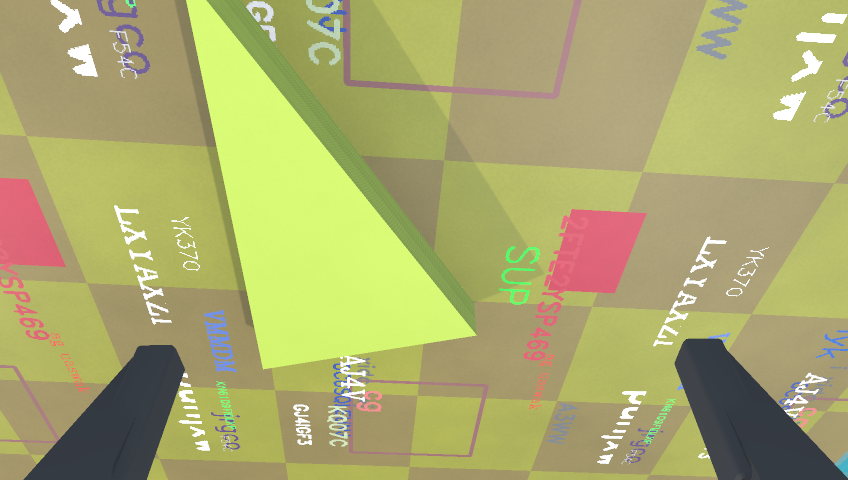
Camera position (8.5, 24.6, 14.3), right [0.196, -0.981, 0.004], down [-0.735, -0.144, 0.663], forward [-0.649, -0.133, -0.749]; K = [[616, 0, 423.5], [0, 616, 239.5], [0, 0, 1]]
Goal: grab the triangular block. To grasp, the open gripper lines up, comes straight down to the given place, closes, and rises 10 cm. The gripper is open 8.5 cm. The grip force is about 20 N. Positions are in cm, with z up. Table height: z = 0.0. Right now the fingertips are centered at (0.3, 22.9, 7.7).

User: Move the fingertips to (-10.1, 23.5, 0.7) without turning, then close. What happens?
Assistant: The fingers miss it, and close on air.

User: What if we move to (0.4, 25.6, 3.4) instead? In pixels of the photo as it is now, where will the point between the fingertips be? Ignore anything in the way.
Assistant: (304, 172)

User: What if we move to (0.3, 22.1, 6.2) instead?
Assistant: (464, 296)

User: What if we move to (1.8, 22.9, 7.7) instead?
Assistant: (449, 291)
